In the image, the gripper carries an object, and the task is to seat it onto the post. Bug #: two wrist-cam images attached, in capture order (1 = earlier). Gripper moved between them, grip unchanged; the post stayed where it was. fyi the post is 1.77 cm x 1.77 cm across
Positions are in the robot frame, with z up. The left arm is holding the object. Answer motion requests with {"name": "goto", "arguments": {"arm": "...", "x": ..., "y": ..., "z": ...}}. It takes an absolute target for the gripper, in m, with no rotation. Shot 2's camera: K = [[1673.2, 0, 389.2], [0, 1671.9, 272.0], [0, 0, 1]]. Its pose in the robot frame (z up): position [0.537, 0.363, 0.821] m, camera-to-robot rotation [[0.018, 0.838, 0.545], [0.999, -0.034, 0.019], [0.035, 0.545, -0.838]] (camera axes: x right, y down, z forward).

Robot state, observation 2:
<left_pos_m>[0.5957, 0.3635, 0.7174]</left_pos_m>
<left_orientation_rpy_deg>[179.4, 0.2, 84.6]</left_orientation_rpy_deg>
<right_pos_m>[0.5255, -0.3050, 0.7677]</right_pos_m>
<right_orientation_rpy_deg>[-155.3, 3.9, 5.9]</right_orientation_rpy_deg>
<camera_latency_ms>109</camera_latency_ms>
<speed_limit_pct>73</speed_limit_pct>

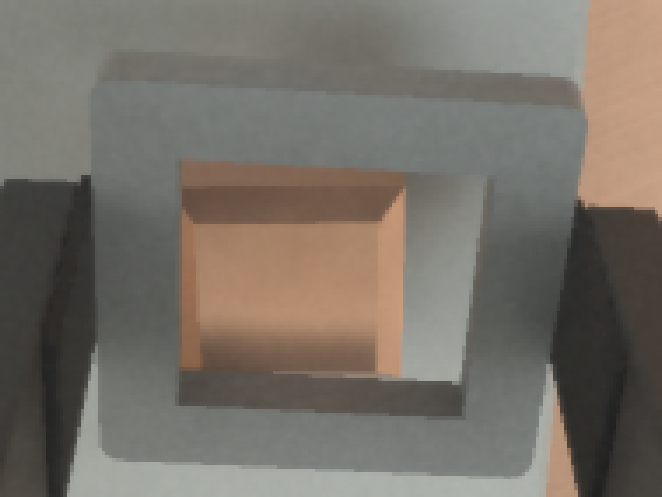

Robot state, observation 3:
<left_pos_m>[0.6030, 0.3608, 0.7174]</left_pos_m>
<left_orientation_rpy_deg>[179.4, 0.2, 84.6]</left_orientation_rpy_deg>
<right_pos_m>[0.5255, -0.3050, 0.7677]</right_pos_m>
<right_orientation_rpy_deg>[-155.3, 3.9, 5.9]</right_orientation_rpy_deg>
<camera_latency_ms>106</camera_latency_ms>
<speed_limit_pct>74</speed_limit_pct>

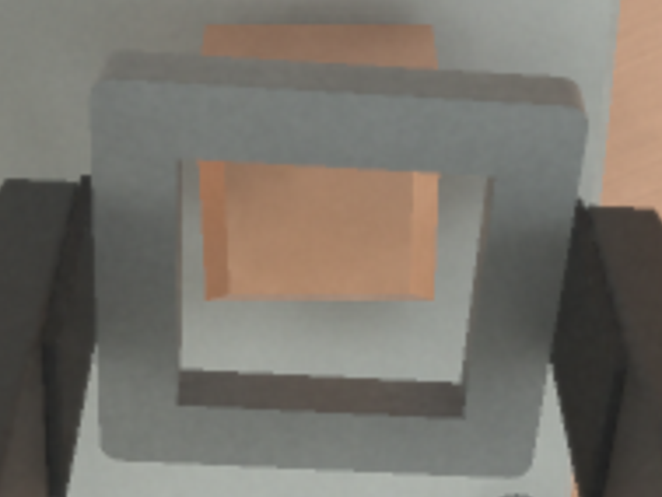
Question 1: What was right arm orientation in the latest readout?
[-155.3, 3.9, 5.9]
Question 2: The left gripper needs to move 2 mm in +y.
{"name": "goto", "arguments": {"arm": "left", "x": 0.6030, "y": 0.3628, "z": 0.7174}}
